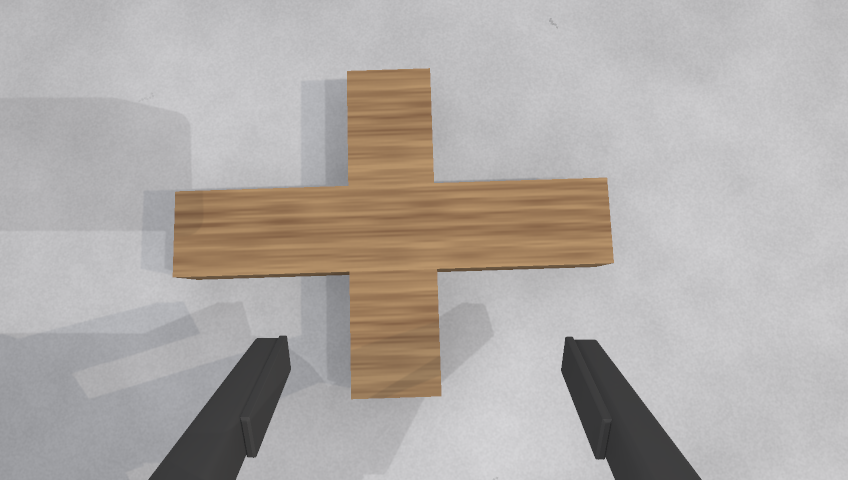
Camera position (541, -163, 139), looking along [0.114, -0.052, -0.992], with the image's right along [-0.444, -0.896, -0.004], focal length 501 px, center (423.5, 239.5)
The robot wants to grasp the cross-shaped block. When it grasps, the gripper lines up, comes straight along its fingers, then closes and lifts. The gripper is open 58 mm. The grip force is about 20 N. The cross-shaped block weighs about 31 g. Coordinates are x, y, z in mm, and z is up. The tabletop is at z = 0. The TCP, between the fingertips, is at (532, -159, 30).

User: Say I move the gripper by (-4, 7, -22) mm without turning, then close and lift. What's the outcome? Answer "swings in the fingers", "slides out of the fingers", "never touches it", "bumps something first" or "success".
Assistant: success

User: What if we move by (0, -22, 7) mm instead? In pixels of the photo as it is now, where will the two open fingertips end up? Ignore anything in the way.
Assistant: (381, 305) and (670, 306)

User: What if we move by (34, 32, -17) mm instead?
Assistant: (137, 279) and (368, 280)

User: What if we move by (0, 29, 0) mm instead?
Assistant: (162, 415) and (439, 416)
